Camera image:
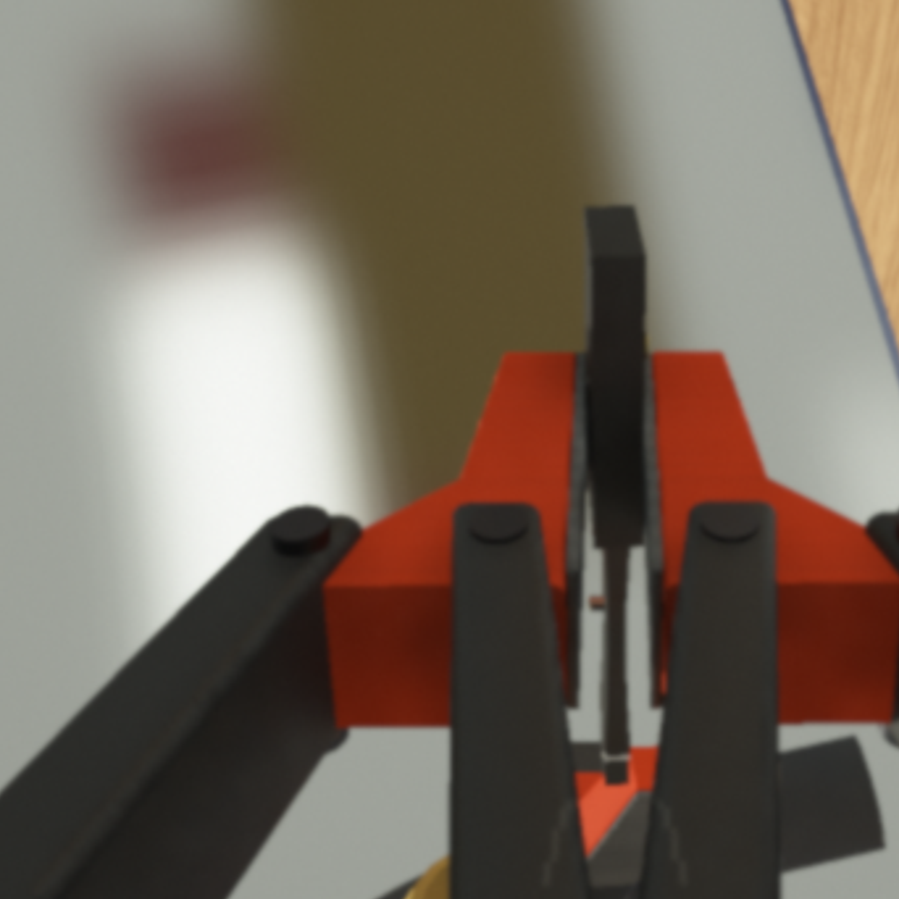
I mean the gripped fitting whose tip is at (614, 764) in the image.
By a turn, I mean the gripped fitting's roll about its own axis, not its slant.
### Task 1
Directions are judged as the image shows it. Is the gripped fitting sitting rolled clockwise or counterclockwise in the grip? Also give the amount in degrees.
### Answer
Counterclockwise, 4°
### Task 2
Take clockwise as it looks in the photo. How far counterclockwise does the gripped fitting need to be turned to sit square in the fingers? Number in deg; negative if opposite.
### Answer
-4
